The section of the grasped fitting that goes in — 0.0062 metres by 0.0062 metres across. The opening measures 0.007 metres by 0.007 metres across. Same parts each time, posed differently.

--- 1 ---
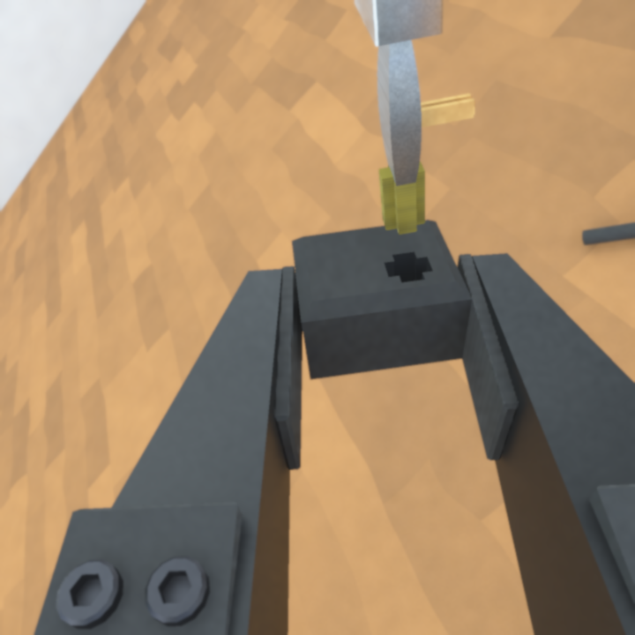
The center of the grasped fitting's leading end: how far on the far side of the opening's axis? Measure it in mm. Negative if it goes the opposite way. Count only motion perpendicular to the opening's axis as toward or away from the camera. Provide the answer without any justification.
+4.2
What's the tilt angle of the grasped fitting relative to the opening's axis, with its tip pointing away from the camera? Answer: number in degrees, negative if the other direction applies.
+1
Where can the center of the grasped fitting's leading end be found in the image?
(403, 222)
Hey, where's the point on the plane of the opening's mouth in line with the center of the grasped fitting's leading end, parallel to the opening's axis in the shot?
(402, 250)
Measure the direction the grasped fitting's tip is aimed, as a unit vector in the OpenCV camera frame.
[0.15, 0.69, 0.71]
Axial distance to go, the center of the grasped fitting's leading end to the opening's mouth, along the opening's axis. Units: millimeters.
5.6 mm

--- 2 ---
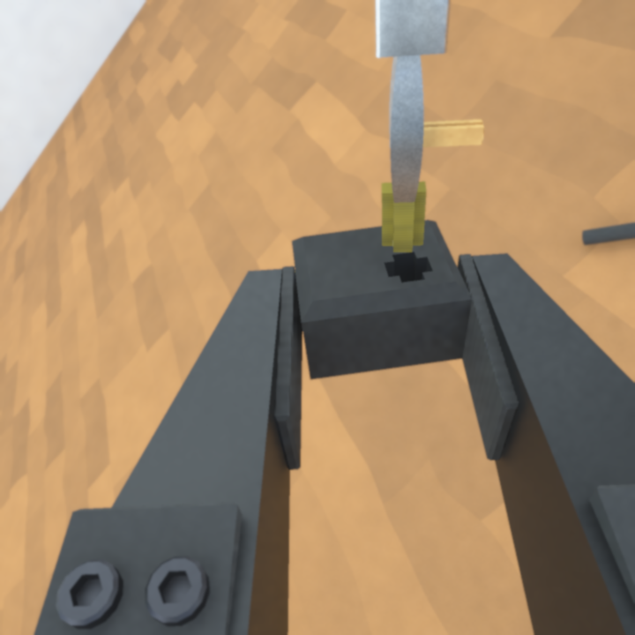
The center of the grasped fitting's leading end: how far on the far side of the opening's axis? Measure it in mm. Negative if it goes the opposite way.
+0.6
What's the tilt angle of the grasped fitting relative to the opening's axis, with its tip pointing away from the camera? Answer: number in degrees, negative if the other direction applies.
-1
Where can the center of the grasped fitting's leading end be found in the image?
(402, 240)
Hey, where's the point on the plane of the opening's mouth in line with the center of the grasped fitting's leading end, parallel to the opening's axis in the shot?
(401, 264)
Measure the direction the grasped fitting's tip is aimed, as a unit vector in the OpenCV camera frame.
[0.09, 0.72, 0.69]
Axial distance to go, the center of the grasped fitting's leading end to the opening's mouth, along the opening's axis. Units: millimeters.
4.7 mm

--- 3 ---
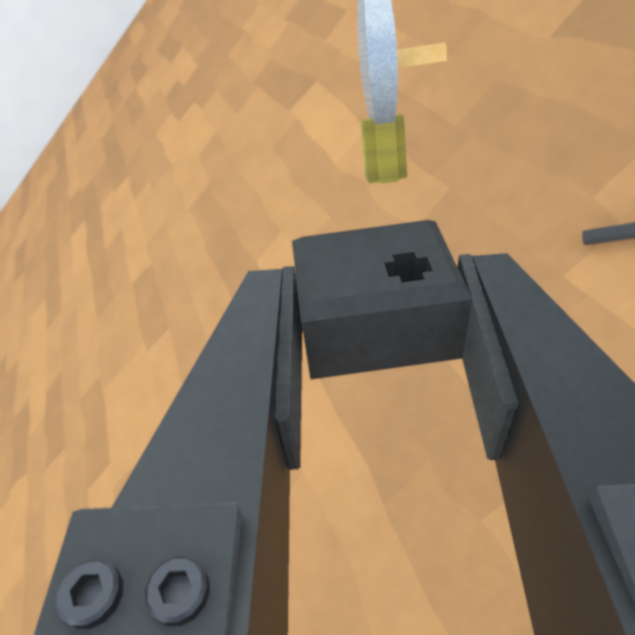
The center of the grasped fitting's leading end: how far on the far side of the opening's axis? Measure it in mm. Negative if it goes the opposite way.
+9.2
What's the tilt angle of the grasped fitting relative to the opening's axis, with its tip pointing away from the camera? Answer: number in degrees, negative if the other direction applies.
-19
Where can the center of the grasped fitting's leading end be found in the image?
(386, 179)
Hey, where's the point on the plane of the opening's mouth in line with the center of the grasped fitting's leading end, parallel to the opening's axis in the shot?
(386, 232)
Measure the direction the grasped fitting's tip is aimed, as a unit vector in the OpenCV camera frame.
[0.13, 0.90, 0.43]
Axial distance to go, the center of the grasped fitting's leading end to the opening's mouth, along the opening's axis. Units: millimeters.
10.2 mm
